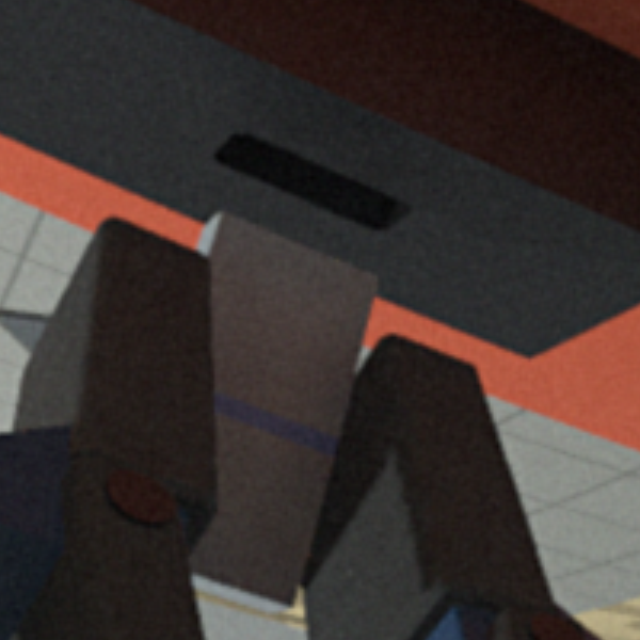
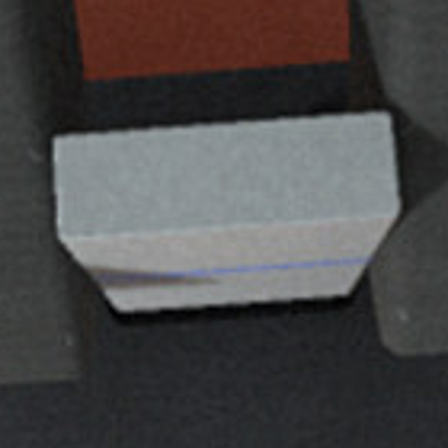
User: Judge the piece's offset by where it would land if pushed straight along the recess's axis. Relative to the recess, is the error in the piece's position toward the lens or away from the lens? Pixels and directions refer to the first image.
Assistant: Away from the lens
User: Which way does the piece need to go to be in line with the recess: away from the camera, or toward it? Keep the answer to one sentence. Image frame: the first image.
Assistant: It needs to go toward the camera.
